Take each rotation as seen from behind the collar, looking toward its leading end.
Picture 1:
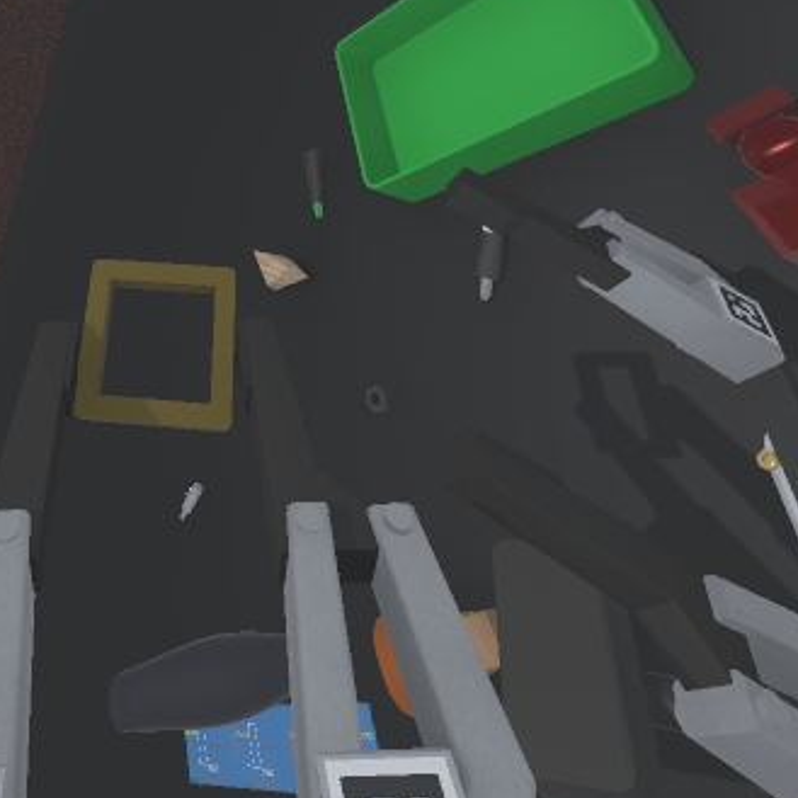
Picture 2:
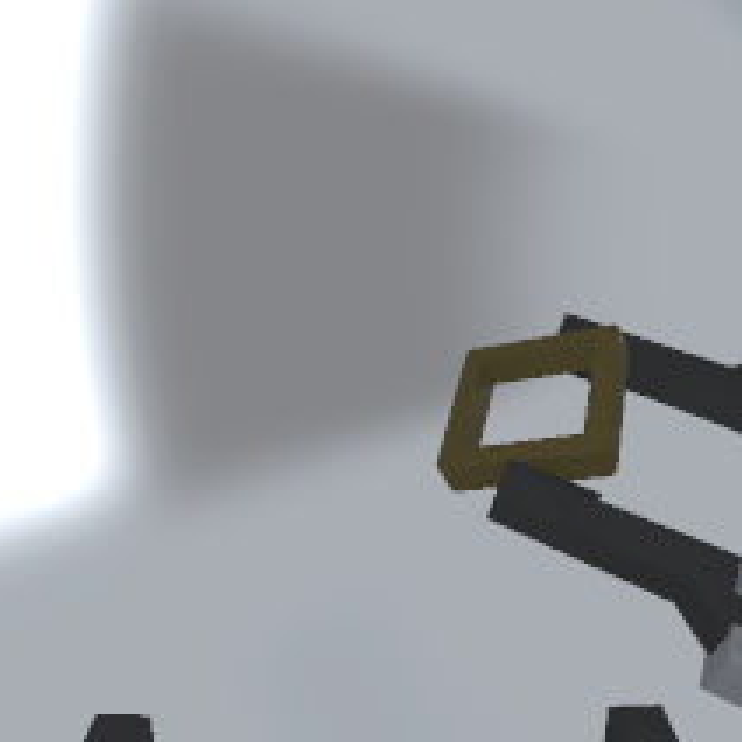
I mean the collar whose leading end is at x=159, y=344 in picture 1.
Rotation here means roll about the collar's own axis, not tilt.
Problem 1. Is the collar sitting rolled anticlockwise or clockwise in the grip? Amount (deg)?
Clockwise, 6 deg

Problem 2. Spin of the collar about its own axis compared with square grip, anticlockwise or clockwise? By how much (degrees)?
Clockwise, 6 deg

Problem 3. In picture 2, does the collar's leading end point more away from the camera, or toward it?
Toward
